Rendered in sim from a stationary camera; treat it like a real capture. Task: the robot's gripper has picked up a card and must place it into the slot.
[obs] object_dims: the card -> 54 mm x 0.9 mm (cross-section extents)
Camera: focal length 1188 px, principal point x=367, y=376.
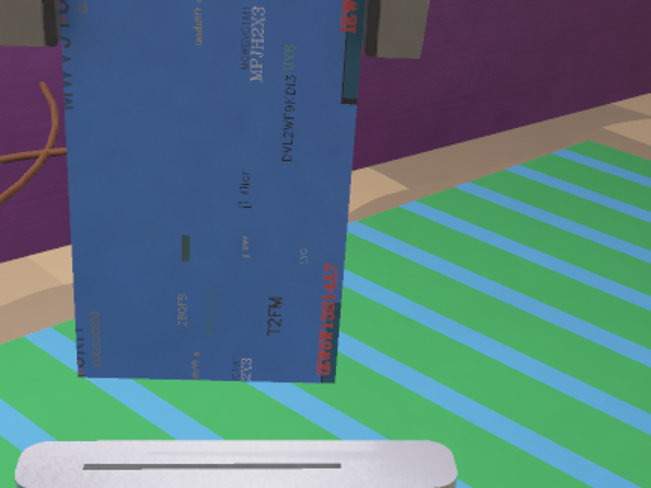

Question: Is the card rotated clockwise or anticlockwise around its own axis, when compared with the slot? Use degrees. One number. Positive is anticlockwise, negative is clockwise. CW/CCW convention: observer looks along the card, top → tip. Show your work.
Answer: Across its tip, its midline runs from x=84, y=376 to x=328, y=382
Matched to the slot, that would run from x=84, y=376 to x=328, y=382
So it's rolled about 0°
Answer: 0

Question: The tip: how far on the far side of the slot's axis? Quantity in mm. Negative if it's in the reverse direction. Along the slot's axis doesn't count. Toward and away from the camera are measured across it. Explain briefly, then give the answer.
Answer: Tip at x=208, y=380, slot at x=213, y=466
Gap along the axis ≈ 18.3 mm
Pushed straight in, it lands at x=209, y=451
Its miss has a component of 15.0 px further from the camera
Scale that way ≈ 2.6 px/mm
Offset = 15.0 / 2.6 = 5.8 mm
Answer: +5.8

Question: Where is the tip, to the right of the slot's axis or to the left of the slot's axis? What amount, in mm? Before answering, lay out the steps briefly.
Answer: Tip at x=208, y=380, slot at x=213, y=466
Gap along the axis ≈ 18.3 mm
Pushed straight in, it lands at x=209, y=451
Its miss has a component of 4.5 px to the left
Scale that way ≈ 4.63 px/mm
Offset = 4.5 / 4.63 = 1.0 mm
Answer: 1.0 mm left

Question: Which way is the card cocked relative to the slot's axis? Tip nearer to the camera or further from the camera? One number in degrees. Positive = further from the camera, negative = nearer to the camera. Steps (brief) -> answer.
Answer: If it were straight, the card would be seen about 59° from end-on
It's seen about 59° from end-on
Its top leans 59 - 59 = 0°
Answer: 0
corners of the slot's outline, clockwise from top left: x=85, y=464, x=339, y=463, x=340, y=468, x=84, y=469
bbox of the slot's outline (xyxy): [84, 463, 340, 469]
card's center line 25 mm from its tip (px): x=209, y=273
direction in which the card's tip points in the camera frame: [-0.08, 0.86, 0.51]
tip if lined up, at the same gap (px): x=212, y=394
